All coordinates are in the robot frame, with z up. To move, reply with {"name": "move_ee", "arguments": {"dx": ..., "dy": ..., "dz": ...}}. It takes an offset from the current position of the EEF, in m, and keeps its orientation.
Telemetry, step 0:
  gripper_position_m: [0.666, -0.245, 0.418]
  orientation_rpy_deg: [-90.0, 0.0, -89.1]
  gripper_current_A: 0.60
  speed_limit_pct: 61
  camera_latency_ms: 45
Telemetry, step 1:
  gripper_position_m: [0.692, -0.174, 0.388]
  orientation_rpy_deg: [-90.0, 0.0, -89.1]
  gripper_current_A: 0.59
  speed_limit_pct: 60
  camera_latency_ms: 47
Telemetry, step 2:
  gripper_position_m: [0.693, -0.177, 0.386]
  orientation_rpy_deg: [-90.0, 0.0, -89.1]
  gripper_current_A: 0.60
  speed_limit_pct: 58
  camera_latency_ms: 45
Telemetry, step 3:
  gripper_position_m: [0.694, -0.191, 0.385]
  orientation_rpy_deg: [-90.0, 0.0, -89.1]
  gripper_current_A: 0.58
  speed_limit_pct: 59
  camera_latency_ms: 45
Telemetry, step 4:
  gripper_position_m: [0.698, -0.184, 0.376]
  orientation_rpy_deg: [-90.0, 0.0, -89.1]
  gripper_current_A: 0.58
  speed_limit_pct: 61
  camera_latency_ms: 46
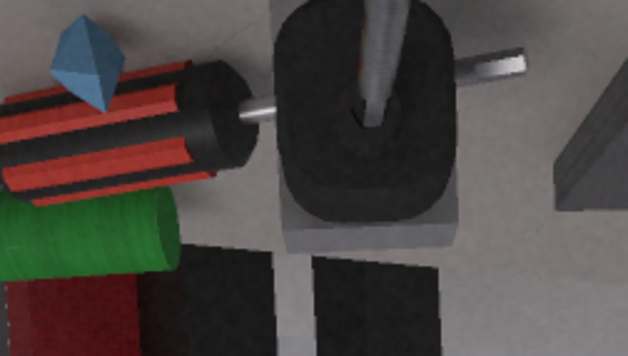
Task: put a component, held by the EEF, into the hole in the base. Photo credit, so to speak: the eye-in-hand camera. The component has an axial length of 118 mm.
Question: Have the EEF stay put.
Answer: {"name": "move_ee", "arguments": {"dx": 0.000, "dy": 0.000, "dz": 0.000}}

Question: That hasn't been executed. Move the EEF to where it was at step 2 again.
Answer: {"name": "move_ee", "arguments": {"dx": -0.005, "dy": 0.007, "dz": 0.010}}
